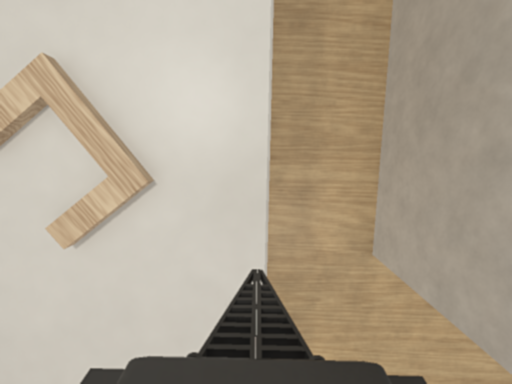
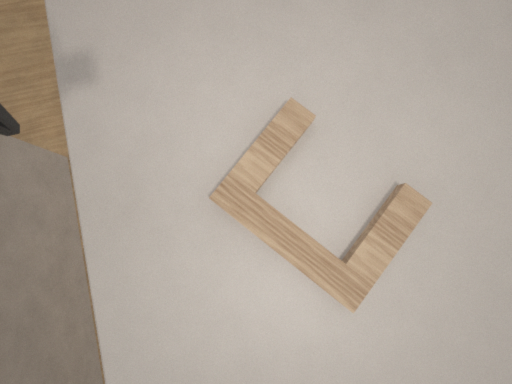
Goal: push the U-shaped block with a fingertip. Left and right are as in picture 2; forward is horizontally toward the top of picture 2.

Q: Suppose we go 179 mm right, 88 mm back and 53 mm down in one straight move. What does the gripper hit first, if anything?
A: The U-shaped block
